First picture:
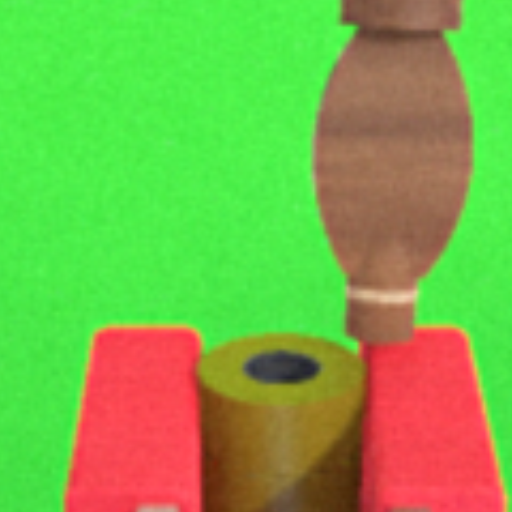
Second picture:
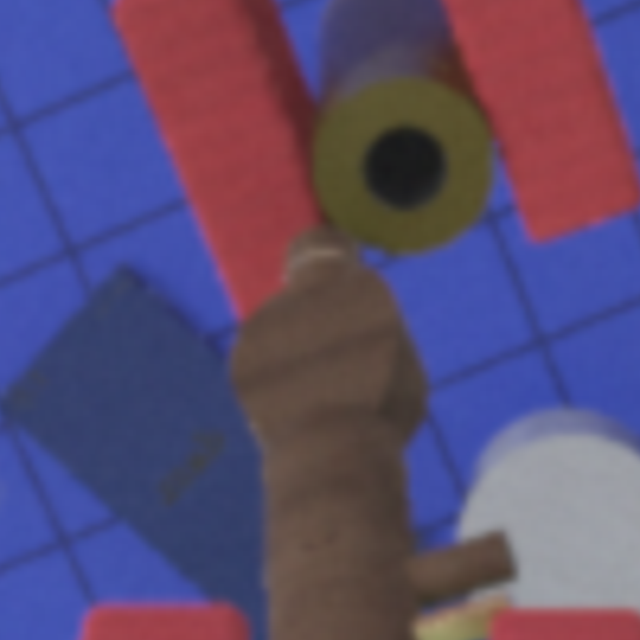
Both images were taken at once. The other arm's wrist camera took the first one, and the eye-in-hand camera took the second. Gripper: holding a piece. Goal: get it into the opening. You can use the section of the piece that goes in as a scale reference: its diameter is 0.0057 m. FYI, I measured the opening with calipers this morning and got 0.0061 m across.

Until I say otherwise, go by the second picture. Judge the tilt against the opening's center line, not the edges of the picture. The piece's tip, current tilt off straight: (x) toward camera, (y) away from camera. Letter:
x
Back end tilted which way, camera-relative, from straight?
Away from the camera.
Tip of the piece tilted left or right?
Left
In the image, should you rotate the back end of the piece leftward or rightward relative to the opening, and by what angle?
Leftward, 2°
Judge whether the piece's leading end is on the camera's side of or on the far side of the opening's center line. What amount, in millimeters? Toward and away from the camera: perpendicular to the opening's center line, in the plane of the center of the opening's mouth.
6 mm to the far side
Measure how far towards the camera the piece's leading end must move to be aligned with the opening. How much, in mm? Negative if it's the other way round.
6
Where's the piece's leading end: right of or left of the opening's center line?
left
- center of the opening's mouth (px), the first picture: [281, 367]
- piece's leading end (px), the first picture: [378, 337]
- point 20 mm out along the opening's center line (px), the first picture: [283, 124]
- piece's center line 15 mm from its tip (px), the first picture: [391, 151]
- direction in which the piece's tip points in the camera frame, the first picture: [-0.05, 0.97, 0.22]
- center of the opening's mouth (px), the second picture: [405, 168]
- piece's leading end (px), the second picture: [322, 257]
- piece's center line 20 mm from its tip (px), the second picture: [332, 419]
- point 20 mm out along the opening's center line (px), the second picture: [411, 257]
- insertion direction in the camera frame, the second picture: [-0.01, -0.48, 0.87]
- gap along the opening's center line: 1 mm
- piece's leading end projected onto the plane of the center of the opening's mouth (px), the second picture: [323, 253]
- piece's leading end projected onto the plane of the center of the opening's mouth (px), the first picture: [377, 347]
